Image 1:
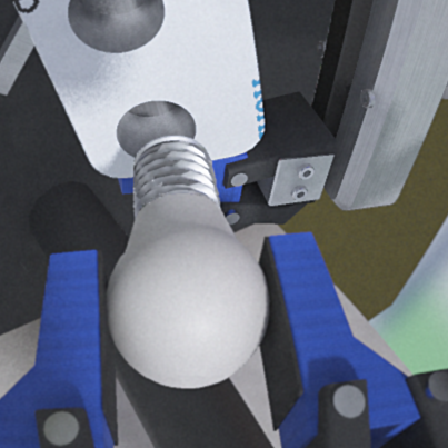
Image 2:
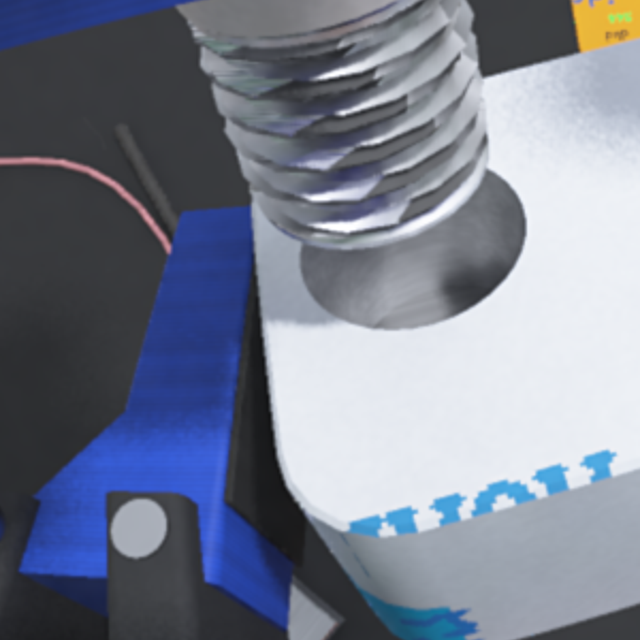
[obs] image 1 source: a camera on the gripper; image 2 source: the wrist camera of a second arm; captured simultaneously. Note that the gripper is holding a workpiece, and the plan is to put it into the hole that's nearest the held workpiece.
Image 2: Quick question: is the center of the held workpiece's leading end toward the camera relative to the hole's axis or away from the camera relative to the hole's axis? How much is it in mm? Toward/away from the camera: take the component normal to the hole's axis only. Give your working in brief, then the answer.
Image 2: leading end at [372, 166], hole at [411, 236]
Image 1: leading end at [172, 164], hole at [156, 132]
Let g be the gap along the axis, d the offset away from image 2's camera, and s the offset to the right in image 2
s ≈ -1.1 mm
In image 2 it looks 5.4 mm out along the axis: 0.7 g + 0.72 d + 0.01 s = 5.4
In image 1 it looks 2.3 mm across the axis (right is positive): -0.99 d - 0.17 s = 2.3
Solving: g = 9.9 mm, d = -2.1 mm
Answer: toward, 2.1 mm
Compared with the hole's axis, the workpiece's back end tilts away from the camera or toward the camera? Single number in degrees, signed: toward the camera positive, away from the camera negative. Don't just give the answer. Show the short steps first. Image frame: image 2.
If it were straight, the workpiece would be seen about 49° from end-on
It's seen about 50° from end-on
Its back end leans 50 - 49 = 1° away from the camera, so its leading end points toward the camera
Answer: -1
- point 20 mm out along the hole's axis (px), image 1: [165, 197]
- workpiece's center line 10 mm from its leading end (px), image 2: [339, 48]
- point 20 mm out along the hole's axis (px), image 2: [346, 27]
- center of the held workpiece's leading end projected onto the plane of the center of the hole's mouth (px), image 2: [403, 260]
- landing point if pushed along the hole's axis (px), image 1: [167, 133]
